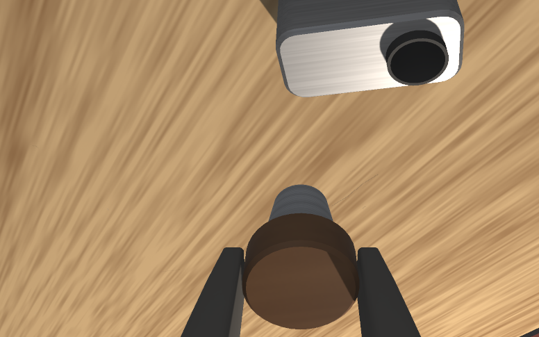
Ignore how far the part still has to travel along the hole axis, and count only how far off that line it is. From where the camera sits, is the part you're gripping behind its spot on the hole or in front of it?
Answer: In front
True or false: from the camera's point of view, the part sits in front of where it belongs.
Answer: True
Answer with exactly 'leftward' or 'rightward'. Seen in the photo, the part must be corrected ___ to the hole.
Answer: rightward
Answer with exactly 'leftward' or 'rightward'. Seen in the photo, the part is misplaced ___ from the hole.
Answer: leftward
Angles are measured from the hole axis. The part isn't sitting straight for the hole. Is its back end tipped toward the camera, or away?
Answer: Toward
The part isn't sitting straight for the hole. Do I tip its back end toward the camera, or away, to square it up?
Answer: Away
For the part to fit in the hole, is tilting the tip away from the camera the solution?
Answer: No
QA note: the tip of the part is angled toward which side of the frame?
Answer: Left
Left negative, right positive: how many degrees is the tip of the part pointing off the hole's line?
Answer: -3°
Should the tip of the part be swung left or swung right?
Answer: It should be swung right.
